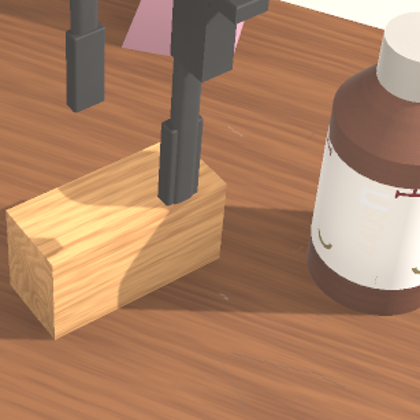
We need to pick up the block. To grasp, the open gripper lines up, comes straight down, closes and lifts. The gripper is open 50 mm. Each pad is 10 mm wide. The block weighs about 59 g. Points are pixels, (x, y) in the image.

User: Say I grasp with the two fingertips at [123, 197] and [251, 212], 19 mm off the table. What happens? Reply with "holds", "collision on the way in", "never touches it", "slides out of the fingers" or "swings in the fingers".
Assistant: collision on the way in
